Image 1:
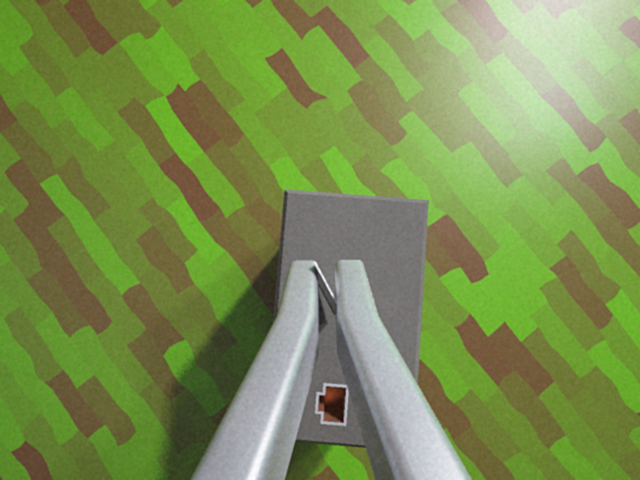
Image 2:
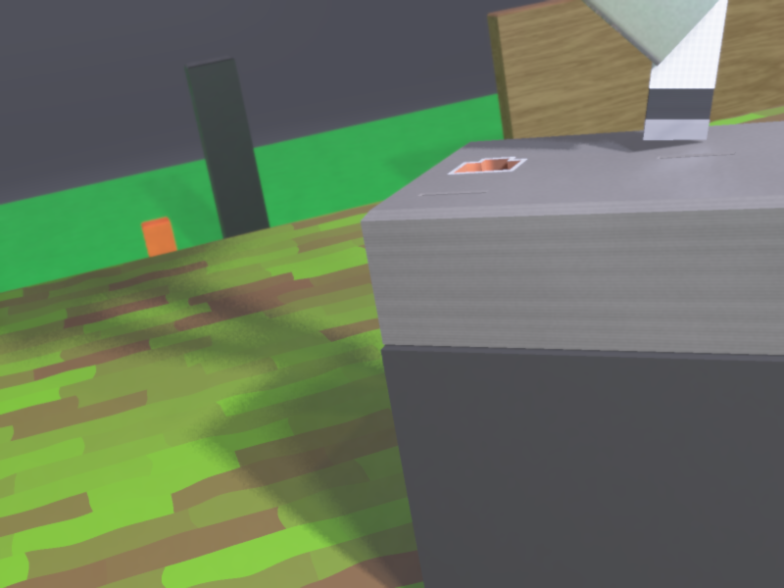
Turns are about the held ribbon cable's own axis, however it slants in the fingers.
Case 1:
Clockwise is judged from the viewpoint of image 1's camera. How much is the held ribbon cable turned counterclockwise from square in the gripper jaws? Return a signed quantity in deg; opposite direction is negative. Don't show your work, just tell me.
+27.0
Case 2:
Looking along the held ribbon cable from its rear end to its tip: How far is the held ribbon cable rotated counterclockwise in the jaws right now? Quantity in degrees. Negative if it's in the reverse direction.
+27.0
